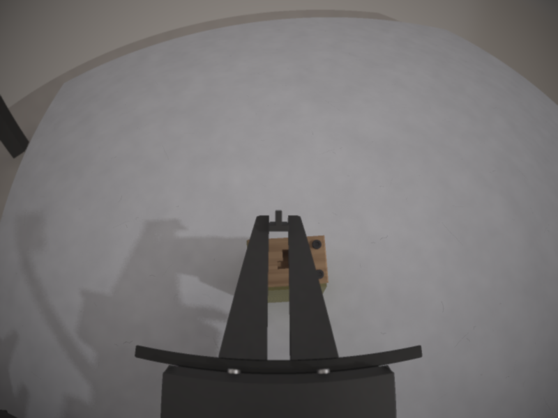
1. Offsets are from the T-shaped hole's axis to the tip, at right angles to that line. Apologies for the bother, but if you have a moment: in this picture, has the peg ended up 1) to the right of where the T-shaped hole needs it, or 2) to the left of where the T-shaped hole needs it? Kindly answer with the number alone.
2
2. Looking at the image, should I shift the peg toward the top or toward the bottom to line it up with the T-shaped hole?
Shift it toward the bottom of the image.
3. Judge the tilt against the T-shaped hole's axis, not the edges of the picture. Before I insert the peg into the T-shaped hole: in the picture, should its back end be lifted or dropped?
Lifted
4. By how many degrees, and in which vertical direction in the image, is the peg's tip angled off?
17.1° up
